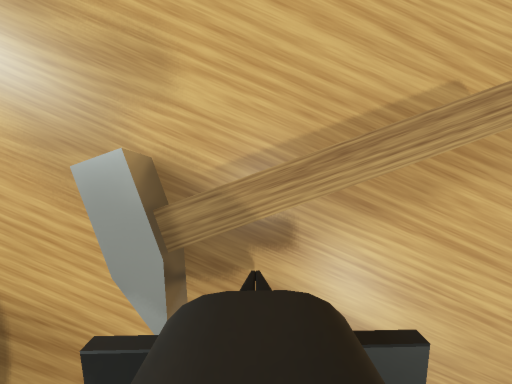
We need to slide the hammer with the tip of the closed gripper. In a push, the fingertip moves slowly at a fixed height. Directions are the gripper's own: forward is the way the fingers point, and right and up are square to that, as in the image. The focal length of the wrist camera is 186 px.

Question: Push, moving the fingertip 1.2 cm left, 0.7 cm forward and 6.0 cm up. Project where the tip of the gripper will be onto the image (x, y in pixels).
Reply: (232, 172)

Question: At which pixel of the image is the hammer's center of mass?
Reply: (165, 223)

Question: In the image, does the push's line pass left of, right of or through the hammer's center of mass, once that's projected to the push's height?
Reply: Right of it

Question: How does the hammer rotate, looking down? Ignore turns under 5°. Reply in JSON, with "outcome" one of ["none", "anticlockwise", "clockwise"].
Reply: {"outcome": "anticlockwise"}
